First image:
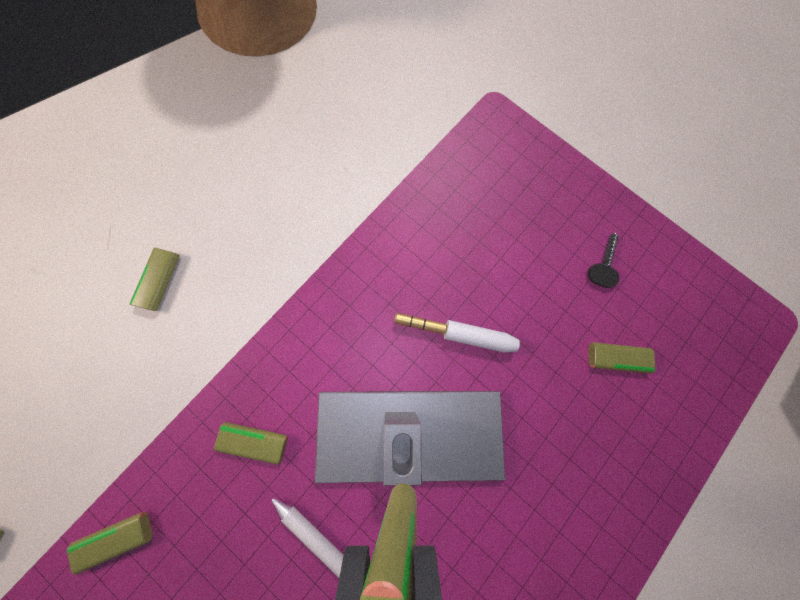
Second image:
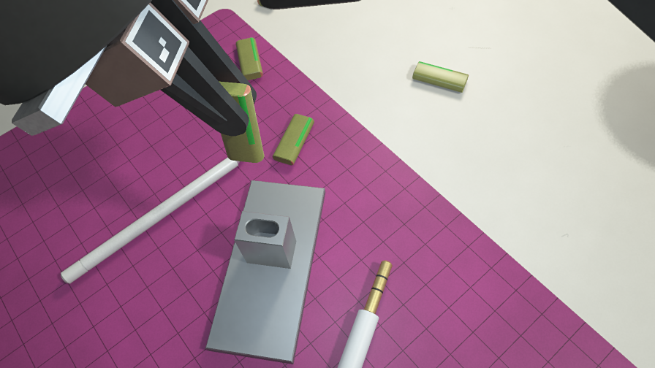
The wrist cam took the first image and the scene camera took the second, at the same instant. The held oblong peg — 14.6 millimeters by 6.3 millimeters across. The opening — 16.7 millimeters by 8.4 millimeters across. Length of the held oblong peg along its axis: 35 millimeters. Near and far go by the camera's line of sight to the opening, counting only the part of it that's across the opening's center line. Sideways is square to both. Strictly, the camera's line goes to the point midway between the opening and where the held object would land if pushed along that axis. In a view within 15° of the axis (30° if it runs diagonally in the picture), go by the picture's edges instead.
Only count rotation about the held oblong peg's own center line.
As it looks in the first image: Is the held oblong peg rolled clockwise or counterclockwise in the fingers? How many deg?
0°
